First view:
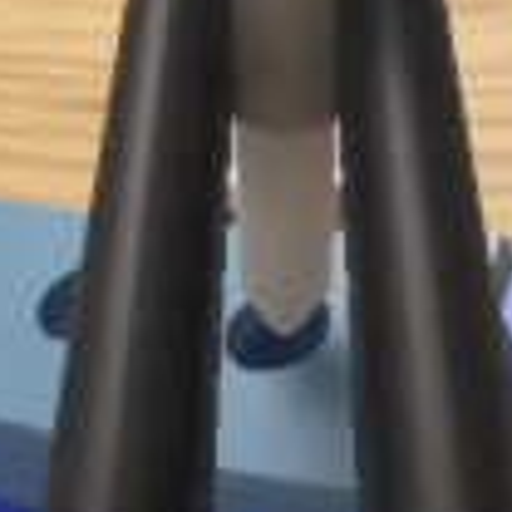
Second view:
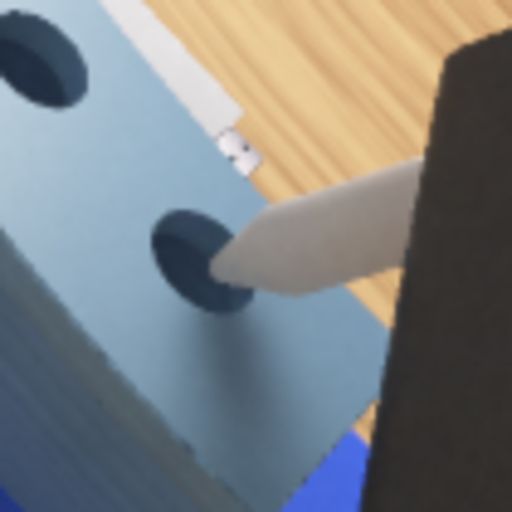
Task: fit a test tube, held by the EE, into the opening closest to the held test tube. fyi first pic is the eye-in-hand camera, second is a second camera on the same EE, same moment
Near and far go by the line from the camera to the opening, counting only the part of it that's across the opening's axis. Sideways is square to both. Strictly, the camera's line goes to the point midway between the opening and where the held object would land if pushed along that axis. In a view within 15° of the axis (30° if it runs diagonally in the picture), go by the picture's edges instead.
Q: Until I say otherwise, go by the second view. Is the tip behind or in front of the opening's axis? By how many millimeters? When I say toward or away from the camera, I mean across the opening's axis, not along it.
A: in front, 0.2 mm
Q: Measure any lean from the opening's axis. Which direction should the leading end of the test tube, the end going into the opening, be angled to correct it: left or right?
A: right
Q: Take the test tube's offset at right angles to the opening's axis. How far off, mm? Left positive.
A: -1.4 mm
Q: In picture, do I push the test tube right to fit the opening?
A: No
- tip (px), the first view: (285, 327)
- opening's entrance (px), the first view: (276, 328)
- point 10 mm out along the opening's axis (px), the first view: (238, 271)
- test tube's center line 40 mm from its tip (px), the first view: (285, 44)
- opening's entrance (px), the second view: (204, 261)
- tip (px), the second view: (216, 270)
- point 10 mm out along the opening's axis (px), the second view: (261, 210)
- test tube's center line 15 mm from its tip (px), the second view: (346, 232)
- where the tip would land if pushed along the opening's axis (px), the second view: (213, 273)
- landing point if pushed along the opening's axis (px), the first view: (287, 330)
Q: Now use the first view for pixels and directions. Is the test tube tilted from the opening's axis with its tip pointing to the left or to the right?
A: left
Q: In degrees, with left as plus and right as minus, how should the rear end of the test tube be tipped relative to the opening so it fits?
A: +19°
